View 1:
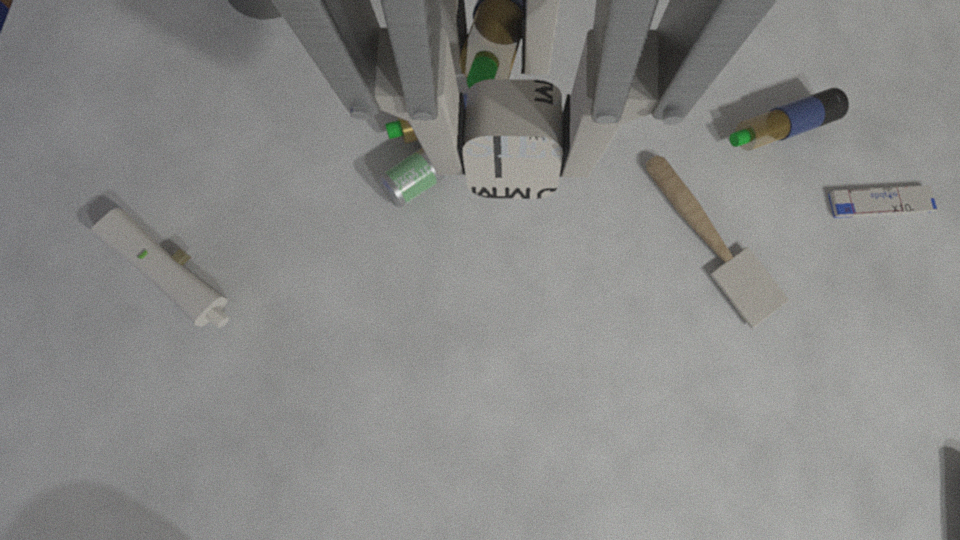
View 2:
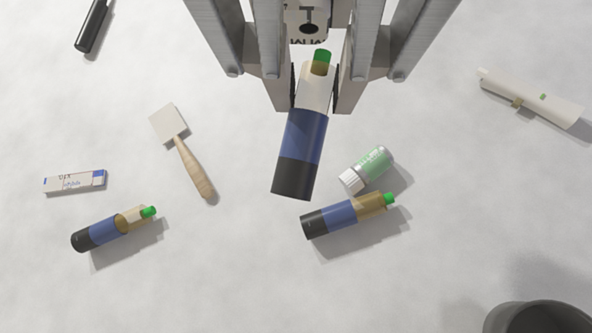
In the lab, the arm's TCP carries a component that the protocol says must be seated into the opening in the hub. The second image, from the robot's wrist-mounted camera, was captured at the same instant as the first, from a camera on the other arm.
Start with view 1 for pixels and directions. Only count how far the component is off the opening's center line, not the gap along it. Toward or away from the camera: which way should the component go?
Toward the camera
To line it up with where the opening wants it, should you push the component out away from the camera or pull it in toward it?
Pull in
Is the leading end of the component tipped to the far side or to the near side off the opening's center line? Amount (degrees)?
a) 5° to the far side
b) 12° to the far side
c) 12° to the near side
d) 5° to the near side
d
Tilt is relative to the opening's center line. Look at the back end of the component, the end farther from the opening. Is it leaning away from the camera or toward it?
Away
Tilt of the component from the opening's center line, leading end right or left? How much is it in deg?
left, 11°
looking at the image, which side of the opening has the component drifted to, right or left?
left
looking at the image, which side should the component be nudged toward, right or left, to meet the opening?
right
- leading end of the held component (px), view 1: [478, 84]
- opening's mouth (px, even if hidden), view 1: [501, 113]
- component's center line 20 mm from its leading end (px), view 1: [492, 44]
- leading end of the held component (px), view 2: [323, 52]
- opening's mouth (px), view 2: [308, 28]
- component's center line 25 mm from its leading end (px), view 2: [312, 98]
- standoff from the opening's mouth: 13 mm
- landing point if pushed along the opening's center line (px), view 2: [324, 29]
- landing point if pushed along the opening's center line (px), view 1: [476, 114]
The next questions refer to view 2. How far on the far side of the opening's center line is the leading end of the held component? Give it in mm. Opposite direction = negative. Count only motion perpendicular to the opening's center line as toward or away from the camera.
0
